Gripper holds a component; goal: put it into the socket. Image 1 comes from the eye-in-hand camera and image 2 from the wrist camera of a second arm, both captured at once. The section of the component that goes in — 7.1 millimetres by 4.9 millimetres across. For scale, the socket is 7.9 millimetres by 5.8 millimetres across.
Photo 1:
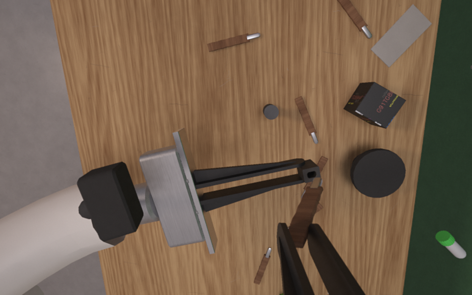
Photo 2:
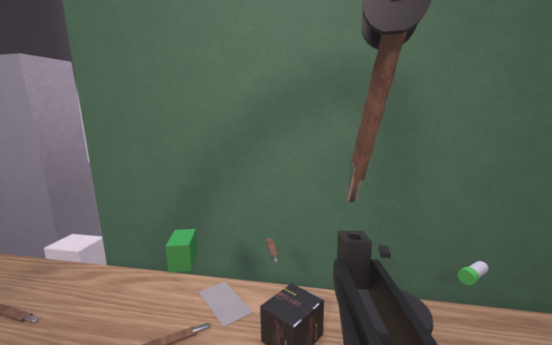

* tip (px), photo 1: (318, 179)
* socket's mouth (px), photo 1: (311, 174)
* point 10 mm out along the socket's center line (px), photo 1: (315, 178)
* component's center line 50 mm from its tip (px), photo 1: (305, 212)
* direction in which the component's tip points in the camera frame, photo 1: [0.45, -0.33, 0.83]
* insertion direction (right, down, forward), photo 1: [-0.01, -0.22, 0.97]
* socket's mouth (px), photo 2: (354, 236)
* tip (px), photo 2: (350, 199)
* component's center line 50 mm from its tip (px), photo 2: (375, 101)
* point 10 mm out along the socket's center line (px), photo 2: (355, 216)
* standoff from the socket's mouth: 18.7 mm
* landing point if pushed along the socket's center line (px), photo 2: (348, 236)
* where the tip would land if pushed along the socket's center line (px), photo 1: (311, 171)
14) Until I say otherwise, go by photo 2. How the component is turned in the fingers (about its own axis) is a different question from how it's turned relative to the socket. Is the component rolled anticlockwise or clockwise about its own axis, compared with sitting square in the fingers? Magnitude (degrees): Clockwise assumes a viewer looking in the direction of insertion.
Can't tell exactly from this view: probably between 5° anticlockwise and 36° anticlockwise. A closer look or another angle would help.
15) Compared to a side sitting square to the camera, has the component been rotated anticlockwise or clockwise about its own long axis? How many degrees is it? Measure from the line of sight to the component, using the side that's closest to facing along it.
Unclear from this view: probably between 14° anticlockwise and 45° anticlockwise. I'd look again from closer, or from another side.
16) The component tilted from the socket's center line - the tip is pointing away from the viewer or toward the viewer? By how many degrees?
away, 27°
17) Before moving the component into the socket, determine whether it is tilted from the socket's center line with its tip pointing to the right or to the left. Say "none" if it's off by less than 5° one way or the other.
left
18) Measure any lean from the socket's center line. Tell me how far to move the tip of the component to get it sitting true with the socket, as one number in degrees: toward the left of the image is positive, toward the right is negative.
-9°
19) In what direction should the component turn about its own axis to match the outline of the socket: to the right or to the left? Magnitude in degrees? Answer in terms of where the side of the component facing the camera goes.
Can't tell exactly from this view: probably between 18° left and 12° right. A closer look or another angle would help.
